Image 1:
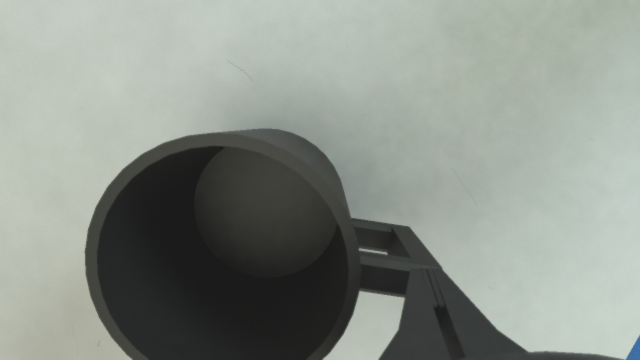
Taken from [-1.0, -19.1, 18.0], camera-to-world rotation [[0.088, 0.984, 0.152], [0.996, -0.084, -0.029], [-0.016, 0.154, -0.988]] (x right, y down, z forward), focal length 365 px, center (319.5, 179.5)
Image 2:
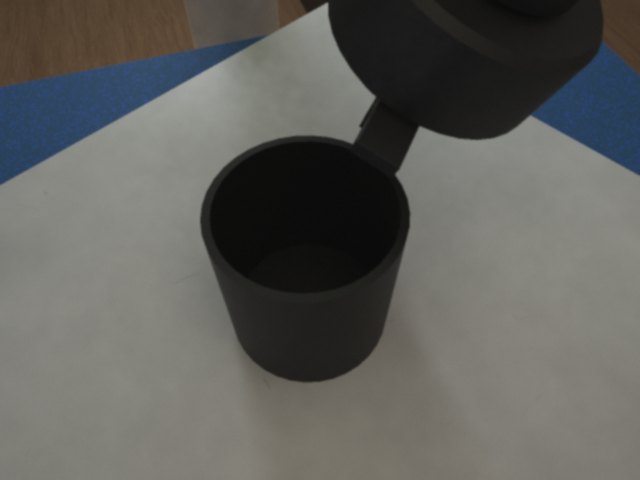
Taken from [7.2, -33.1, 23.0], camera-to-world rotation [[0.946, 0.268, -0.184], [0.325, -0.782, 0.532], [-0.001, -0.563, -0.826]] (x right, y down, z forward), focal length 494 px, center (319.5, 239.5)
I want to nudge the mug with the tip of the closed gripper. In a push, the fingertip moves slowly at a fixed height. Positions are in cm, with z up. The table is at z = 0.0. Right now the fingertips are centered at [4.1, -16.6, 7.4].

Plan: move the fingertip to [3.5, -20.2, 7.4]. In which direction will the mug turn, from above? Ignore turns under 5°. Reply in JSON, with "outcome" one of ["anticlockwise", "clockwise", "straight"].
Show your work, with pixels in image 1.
The push goes from [422, 282] to [303, 272].
In image 1, it goes mostly left.
The center of mass is at [268, 228]. Projected to the push's height, it's at [248, 265].
The push's line passes through the center of mass.
Pushing left, through the center of mass, slides it with almost no turn.
Answer: {"outcome": "straight"}
